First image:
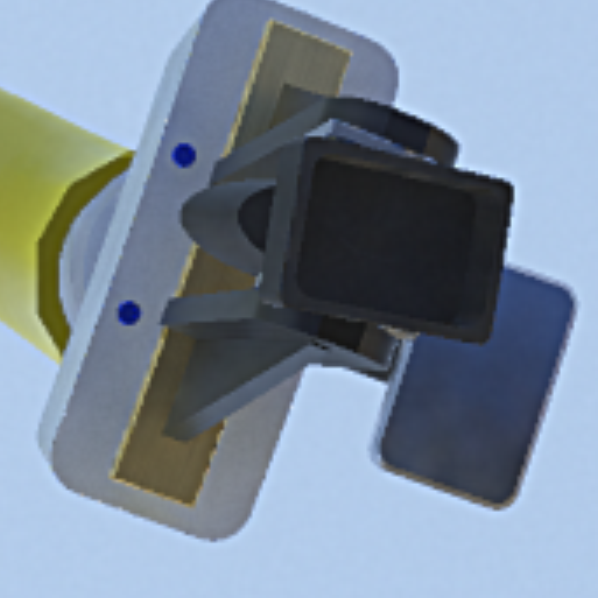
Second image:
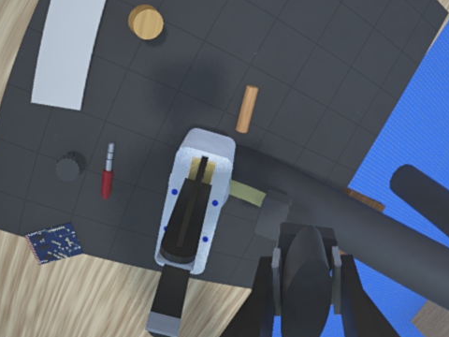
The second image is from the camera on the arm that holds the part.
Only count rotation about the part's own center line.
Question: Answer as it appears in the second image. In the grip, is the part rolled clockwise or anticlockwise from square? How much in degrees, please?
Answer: clockwise, 10.6°
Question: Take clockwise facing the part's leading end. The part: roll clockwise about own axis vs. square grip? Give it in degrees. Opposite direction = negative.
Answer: -10.6
